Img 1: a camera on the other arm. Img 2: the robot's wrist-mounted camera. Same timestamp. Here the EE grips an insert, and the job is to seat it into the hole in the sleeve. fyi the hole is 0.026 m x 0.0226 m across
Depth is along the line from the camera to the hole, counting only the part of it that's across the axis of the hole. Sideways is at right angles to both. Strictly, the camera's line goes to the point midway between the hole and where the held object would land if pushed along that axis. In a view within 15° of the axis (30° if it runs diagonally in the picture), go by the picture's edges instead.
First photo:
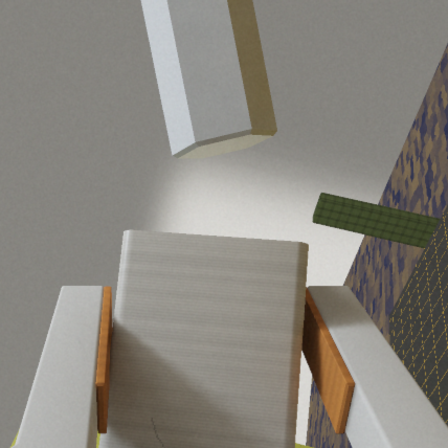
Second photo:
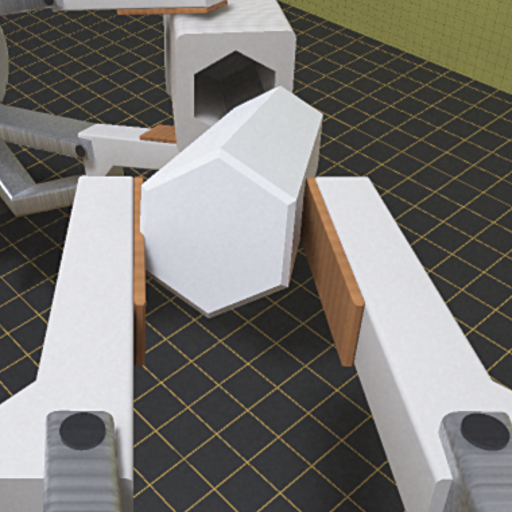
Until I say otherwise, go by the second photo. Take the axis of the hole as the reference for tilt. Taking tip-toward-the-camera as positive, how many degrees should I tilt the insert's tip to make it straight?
20 degrees
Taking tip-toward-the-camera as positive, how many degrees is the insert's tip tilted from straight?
-20 degrees
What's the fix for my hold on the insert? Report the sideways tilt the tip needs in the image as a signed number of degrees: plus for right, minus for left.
-9°
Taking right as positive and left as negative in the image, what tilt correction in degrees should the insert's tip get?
-9°
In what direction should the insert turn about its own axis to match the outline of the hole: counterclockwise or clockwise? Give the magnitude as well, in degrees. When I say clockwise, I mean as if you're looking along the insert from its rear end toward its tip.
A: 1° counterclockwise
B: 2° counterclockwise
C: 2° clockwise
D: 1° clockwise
B
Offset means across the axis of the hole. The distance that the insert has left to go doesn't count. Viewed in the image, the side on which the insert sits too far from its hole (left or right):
Right
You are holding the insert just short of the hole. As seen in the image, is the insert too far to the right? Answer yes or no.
Yes
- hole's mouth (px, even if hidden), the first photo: (214, 255)
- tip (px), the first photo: (224, 147)
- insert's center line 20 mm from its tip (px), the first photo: (208, 62)
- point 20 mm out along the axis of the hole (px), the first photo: (222, 168)
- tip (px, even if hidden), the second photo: (276, 135)
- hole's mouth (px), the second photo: (234, 94)
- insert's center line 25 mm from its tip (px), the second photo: (266, 152)
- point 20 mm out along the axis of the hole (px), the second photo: (242, 123)
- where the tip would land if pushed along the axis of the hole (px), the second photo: (261, 93)
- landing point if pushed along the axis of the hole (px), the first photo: (214, 263)
